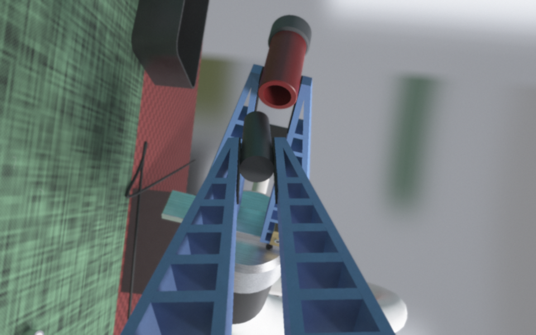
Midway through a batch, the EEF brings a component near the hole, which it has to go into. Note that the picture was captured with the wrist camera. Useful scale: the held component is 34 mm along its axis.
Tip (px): (256, 122)
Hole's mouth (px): (277, 95)
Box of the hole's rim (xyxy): [263, 85, 291, 105]
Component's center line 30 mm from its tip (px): (256, 163)
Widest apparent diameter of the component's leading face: 25 px
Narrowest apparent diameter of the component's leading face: 22 px
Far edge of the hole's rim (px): (274, 105)
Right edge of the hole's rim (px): (290, 99)
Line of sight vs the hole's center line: 46°
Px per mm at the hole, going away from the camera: 1.6
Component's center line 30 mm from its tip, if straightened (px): (242, 177)
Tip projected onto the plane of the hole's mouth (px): (260, 105)

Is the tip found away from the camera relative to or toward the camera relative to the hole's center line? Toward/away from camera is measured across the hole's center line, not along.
Away

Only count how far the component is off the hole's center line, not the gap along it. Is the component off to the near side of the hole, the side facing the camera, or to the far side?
far

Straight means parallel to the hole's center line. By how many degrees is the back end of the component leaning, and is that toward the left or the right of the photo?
8°, toward the right.

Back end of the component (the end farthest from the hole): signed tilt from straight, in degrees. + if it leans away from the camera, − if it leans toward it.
-19°

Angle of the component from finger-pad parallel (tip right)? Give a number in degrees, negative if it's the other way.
0

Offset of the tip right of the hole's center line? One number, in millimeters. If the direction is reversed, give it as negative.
-6.2

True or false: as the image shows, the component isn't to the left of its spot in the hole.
False
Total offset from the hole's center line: 10.5 mm
